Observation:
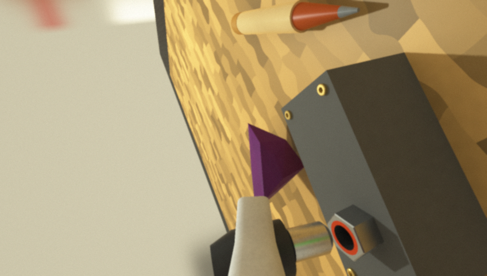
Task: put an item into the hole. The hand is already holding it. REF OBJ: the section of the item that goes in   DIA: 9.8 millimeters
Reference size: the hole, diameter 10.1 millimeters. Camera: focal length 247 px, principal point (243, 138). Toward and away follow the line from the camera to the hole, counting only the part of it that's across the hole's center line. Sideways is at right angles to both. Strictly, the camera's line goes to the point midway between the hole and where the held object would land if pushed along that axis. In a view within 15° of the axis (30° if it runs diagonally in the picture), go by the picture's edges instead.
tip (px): (327, 236)
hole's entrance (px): (343, 237)
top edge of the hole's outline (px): (336, 225)
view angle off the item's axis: 68°
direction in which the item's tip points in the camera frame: [0.97, -0.17, 0.16]
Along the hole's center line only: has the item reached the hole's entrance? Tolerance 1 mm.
no
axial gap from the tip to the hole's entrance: 15.7 mm
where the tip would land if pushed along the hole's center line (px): (363, 216)
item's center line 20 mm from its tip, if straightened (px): (273, 264)
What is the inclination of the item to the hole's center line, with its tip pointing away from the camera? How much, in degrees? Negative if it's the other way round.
-6
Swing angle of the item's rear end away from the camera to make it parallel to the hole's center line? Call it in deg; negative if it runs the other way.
-6
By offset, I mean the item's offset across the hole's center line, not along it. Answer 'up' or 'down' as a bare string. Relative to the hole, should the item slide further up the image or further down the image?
down
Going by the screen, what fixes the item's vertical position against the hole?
Bring it lower
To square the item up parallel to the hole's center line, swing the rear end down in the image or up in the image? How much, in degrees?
12° down
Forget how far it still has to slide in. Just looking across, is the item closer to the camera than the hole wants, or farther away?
closer
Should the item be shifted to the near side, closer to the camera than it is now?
No
